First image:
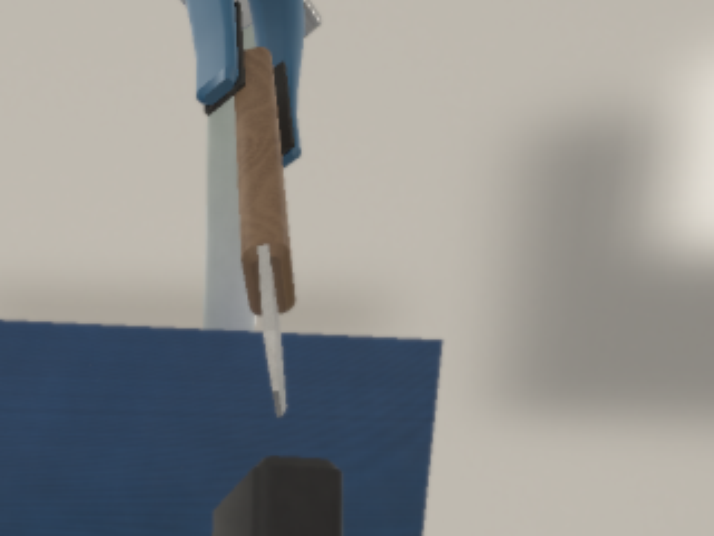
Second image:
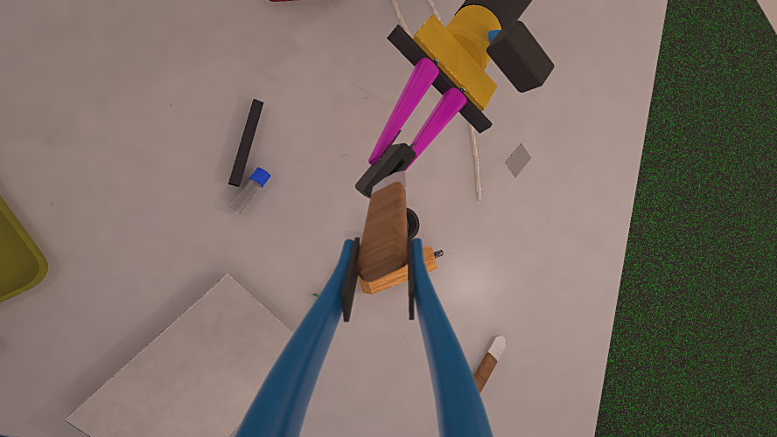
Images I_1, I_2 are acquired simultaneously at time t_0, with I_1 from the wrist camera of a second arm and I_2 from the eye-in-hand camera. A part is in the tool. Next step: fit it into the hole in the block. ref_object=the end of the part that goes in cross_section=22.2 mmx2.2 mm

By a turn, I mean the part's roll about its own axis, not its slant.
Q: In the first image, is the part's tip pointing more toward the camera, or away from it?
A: toward
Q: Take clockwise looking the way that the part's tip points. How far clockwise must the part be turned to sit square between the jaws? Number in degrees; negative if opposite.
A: 28
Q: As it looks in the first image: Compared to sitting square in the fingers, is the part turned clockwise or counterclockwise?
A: clockwise
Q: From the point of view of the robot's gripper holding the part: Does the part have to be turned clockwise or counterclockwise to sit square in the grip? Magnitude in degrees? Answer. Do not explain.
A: clockwise, 28°
